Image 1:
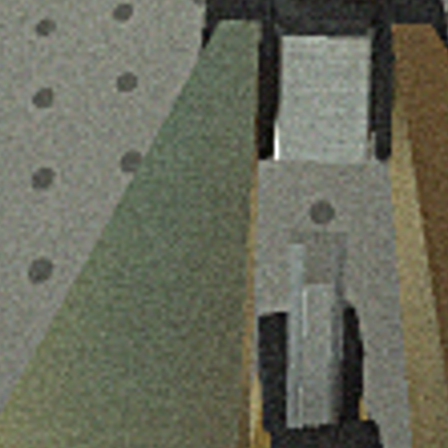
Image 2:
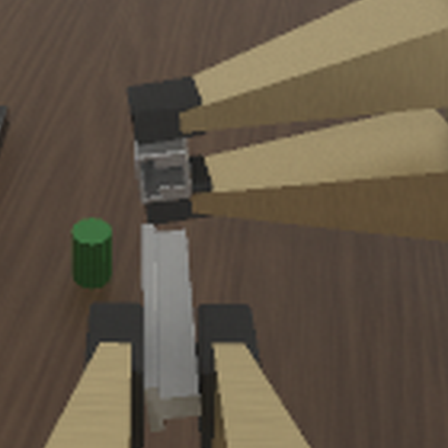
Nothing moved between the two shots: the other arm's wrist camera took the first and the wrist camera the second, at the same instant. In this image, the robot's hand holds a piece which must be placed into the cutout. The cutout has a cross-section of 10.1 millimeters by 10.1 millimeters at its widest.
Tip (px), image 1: x=318, y=256
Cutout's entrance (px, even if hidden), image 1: x=321, y=124
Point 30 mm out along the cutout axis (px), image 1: x=318, y=267
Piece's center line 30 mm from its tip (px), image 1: x=314, y=384
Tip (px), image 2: x=165, y=240
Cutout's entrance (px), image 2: x=163, y=178
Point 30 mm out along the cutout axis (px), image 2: x=166, y=247
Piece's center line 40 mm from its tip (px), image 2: x=172, y=366
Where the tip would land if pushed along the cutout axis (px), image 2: x=163, y=177
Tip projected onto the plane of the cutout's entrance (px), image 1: x=321, y=125

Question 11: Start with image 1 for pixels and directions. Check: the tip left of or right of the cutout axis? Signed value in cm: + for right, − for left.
0.0
